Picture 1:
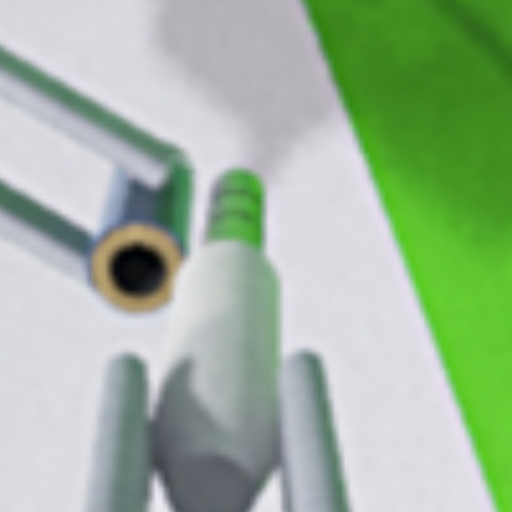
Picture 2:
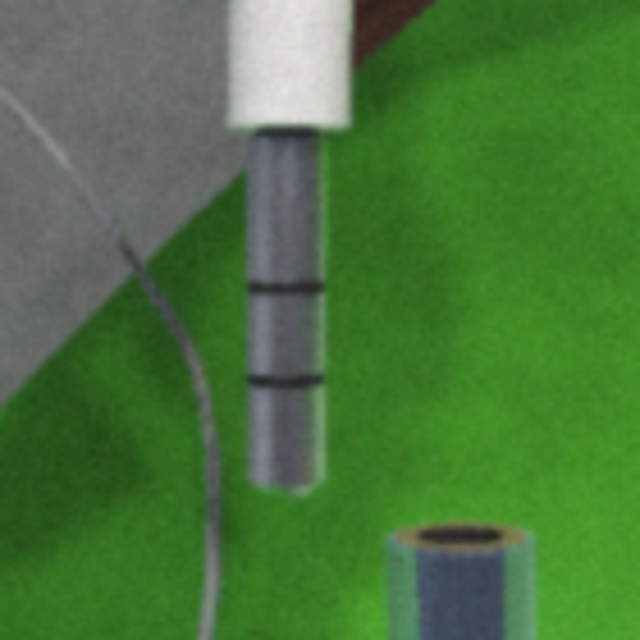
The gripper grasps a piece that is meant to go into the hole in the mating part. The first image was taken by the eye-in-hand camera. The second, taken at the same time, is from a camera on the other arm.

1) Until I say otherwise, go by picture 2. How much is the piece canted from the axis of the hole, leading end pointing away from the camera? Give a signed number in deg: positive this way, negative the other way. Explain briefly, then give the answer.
If it were straight, the piece would be seen about 80° from end-on
It's seen about 79° from end-on
Its back end leans 80 - 79 = 1° nearer to the camera, so its leading end points further from the camera
Answer: 1
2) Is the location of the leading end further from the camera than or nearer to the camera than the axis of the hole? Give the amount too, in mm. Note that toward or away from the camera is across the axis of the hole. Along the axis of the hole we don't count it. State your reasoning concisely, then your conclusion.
Picture 2: leading end at (286, 491), hole at (460, 535)
Picture 1: leading end at (237, 192), hole at (137, 270)
Let g be the gap along the axis, d the offset away from picture 2's camera, and s the offset to the right in picture 2
s ≈ -14.2 mm
In picture 2 it looks 3.8 mm out along the axis: 0.98 g + 0.21 d + 0.01 s = 3.8
In picture 1 it looks 9.3 mm across the axis (right is positive): 0.96 d - 0.29 s = 9.3
Solving: g = 2.9 mm, d = 5.4 mm
Answer: Further, 5.4 mm
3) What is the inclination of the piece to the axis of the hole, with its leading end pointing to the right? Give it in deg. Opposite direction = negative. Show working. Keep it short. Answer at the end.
Leading end at (286, 491)
30 mm back along its center line: (288, 127)
If it were straight, that would be at (279, 128)
The difference has a component of 8.9 px to the right
At about 12.48 px/mm, that's 8.9 / 12.48 = 0.7 mm
Its back end leans asin(0.7 / 30) = 1° that way, so its leading end points to the left
Answer: -1
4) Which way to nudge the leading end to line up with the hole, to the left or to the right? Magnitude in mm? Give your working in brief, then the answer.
Leading end at (286, 491), hole at (460, 535)
Gap along the axis ≈ 2.9 mm
Pushed straight in, it lands at (287, 525)
Its miss has a component of 173.5 px to the left
Scale that way ≈ 12.24 px/mm
Offset = 173.5 / 12.24 = 14.2 mm
Answer: Right, 14.2 mm
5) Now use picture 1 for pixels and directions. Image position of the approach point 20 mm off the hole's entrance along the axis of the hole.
(126, 336)
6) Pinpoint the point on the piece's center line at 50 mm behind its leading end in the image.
(220, 381)
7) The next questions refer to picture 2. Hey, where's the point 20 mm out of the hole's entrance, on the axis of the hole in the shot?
(460, 284)
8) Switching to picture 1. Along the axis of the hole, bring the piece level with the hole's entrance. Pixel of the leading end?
(237, 185)
